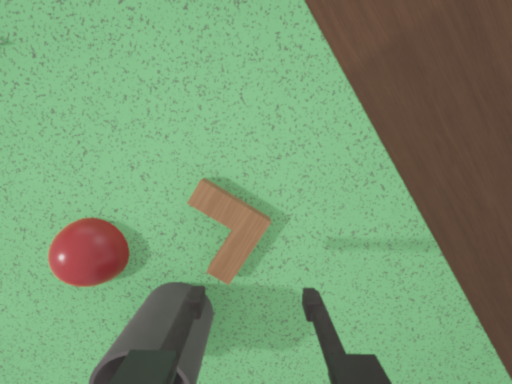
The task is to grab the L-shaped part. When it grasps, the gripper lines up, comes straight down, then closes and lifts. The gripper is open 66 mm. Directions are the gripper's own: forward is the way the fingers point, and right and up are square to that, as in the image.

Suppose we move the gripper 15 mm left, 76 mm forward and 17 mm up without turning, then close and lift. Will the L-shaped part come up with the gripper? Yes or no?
Yes

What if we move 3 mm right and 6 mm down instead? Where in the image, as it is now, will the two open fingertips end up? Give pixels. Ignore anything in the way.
[209, 301] and [305, 303]

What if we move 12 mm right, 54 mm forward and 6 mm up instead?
[232, 249] and [303, 251]

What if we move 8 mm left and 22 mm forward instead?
[201, 275] and [285, 276]

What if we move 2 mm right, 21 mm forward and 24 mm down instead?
[214, 303] and [296, 305]
